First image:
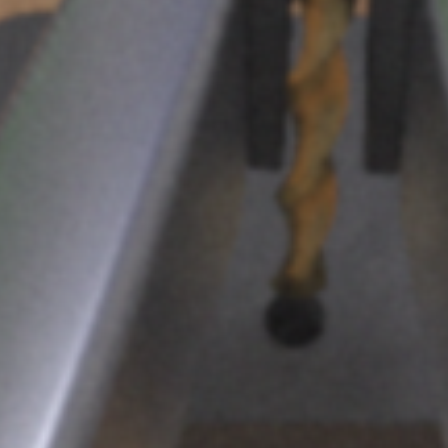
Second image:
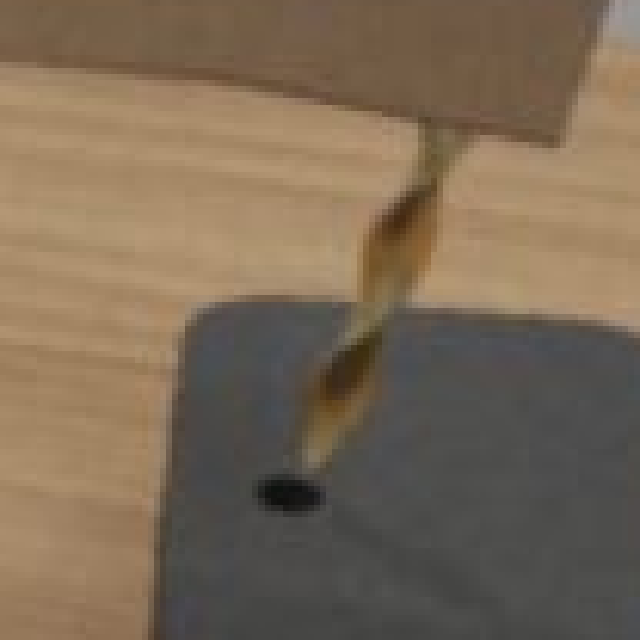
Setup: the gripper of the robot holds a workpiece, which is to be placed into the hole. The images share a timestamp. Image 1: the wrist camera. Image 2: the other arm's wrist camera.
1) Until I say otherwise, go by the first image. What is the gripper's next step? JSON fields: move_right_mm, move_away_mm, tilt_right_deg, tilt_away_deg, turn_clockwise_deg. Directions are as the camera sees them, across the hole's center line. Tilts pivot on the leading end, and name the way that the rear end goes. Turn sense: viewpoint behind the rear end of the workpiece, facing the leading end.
{"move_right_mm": -0.2, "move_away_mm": -1.4, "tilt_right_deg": -2, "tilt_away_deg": -12, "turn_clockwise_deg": 0}
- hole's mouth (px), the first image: [295, 318]
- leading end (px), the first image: [297, 284]
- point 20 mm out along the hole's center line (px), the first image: [296, 219]
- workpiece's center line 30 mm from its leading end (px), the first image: [319, 40]
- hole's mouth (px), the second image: [289, 494]
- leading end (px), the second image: [315, 451]
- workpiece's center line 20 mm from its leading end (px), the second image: [410, 216]
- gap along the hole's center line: 3.8 mm
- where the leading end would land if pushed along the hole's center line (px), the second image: [308, 497]
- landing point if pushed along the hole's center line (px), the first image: [297, 302]

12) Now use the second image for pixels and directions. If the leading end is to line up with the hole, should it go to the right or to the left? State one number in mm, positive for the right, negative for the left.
-1.4

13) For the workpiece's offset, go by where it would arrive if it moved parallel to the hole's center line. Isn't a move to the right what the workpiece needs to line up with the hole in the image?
No

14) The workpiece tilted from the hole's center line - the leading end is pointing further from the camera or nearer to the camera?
further

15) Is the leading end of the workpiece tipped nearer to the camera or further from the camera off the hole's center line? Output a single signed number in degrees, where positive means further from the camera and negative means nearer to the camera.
2
